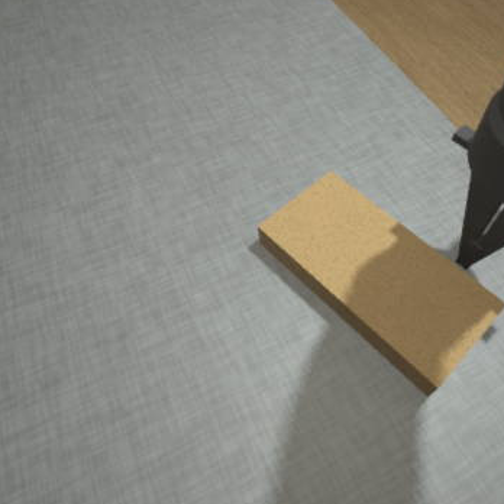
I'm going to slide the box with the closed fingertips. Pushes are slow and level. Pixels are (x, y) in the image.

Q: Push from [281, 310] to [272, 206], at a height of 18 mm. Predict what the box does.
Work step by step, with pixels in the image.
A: In the image, it goes mostly up.
The center of mass is at [374, 271]. Projected to the push's height, it's at [375, 267].
The push's line passes left of the center of mass.
Pushing up, left of the center of mass, turns it clockwise.
Answer: It slides, and turns clockwise by about 15° (seen from above).
